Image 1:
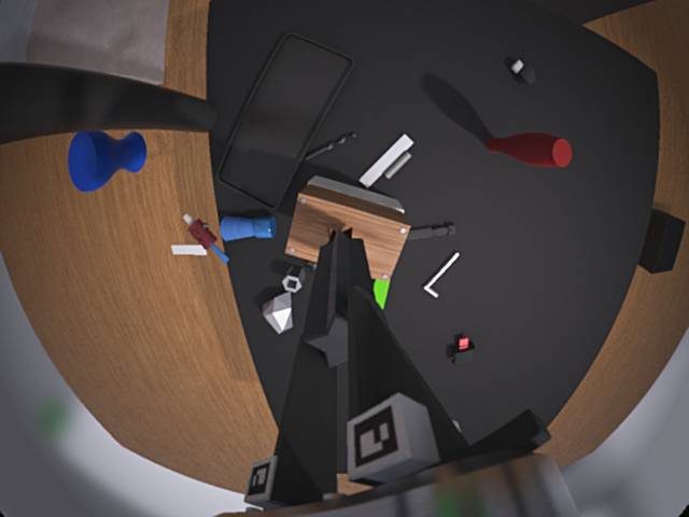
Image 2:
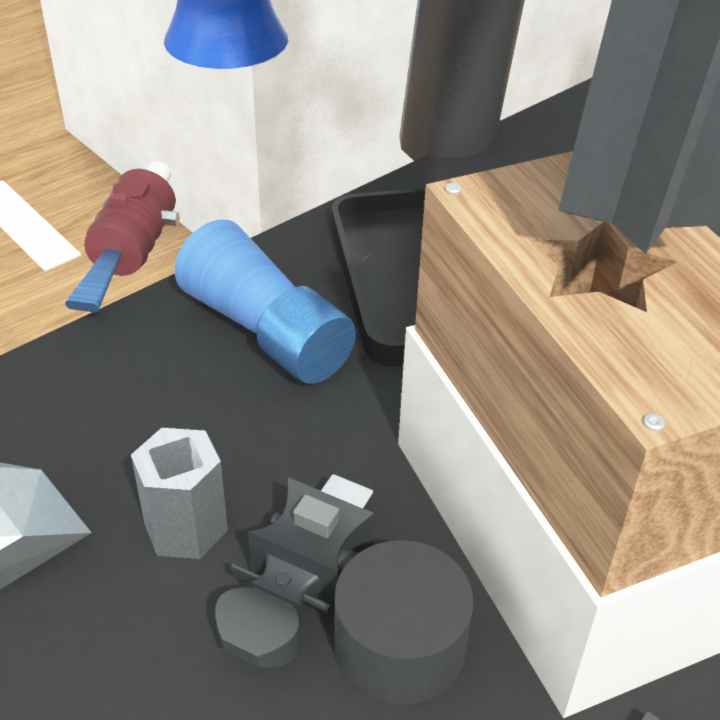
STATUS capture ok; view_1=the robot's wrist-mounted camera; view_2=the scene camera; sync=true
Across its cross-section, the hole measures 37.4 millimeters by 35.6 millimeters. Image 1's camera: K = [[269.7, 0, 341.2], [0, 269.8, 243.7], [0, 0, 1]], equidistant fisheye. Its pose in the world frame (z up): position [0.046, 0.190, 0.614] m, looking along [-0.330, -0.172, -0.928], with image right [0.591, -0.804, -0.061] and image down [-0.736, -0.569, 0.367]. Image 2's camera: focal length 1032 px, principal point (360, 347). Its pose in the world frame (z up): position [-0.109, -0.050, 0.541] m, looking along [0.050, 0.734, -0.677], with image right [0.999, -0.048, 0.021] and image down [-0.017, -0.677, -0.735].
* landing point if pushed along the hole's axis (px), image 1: (343, 240)
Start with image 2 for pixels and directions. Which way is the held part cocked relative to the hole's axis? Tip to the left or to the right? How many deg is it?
left, 3°
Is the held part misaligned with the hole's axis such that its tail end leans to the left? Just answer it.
no
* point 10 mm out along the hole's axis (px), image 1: (339, 247)
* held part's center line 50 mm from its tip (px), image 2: (696, 7)
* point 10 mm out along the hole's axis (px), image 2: (608, 232)
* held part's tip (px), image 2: (632, 206)
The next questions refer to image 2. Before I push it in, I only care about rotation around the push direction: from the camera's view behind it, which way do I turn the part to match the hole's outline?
Counterclockwise
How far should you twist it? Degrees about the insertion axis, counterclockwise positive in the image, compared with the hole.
+26
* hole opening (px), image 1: (340, 243)
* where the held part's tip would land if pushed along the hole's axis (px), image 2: (618, 266)
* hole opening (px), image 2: (601, 264)
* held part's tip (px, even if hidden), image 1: (342, 248)
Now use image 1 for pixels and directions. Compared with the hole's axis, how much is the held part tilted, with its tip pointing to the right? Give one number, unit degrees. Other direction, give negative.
-3
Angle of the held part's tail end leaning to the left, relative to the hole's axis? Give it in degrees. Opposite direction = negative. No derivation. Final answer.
-3
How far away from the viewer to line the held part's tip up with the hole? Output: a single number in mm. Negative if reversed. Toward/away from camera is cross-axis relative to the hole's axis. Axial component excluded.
3
